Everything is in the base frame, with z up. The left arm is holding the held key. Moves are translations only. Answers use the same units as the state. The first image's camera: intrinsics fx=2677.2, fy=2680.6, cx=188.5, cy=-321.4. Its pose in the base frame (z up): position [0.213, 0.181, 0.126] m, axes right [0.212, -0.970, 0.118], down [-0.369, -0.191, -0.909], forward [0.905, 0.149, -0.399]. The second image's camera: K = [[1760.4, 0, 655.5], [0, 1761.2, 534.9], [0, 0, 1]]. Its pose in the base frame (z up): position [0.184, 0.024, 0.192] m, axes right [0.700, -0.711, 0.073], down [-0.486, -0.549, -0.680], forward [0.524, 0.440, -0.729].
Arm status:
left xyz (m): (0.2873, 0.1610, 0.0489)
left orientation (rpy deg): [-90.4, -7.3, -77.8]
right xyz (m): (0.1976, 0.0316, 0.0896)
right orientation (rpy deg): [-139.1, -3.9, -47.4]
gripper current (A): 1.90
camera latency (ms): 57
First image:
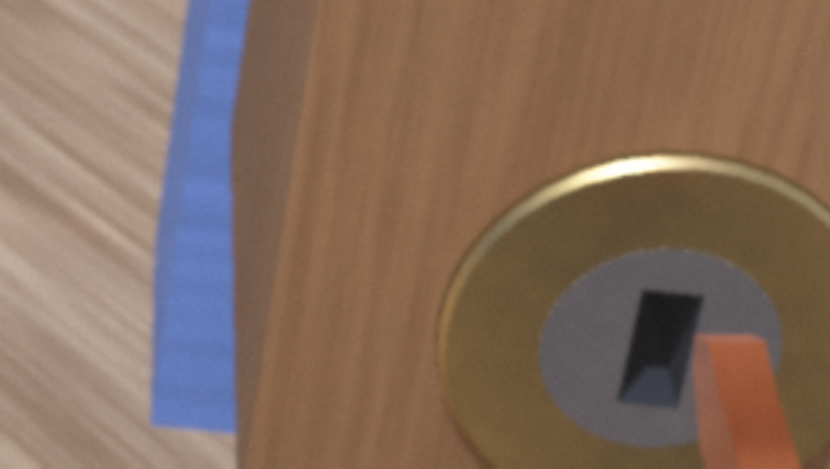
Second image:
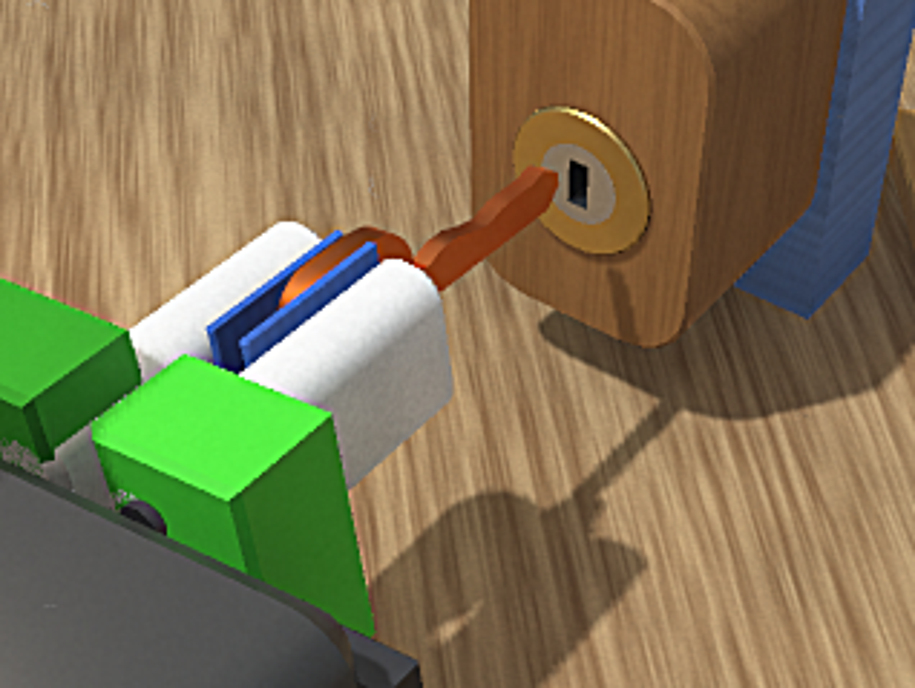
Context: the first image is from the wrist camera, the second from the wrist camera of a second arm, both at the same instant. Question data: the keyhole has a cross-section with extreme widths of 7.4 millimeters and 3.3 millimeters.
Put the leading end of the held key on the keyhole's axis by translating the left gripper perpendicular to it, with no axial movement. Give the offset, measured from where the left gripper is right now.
(-0.0001, 0.0006, -0.0062)
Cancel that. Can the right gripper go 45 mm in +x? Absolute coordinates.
(0.2426, 0.0316, 0.0896)
